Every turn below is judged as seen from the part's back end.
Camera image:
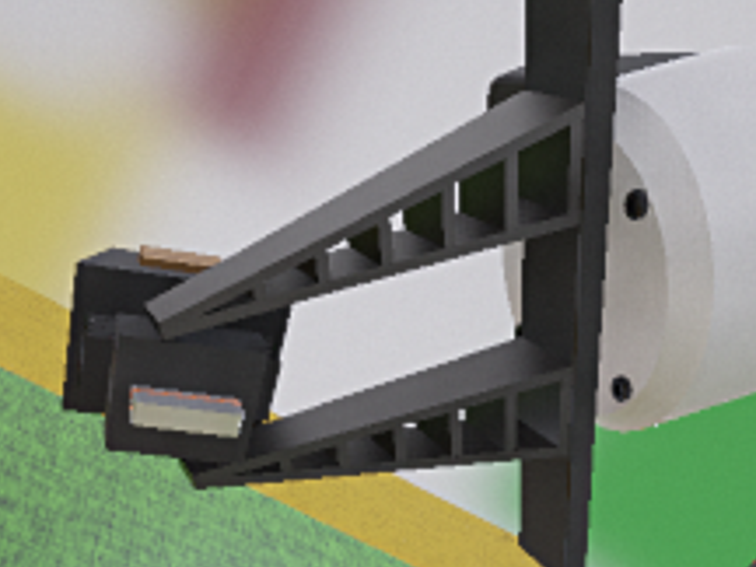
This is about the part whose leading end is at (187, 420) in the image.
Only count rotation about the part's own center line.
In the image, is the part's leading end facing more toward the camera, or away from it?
Toward
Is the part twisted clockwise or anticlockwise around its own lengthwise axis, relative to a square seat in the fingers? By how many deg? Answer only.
Anticlockwise, 21 deg
